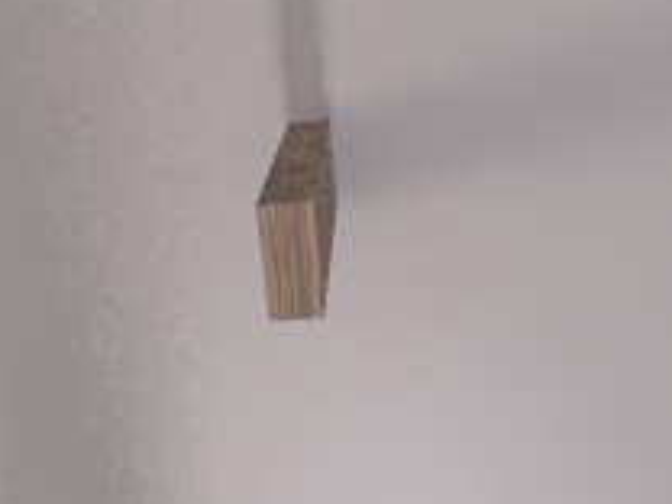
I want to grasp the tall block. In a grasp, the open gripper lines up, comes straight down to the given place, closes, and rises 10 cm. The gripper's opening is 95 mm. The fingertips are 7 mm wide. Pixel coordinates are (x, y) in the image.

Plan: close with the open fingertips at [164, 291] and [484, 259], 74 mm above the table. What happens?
It's held firmly, and lifts cleanly.
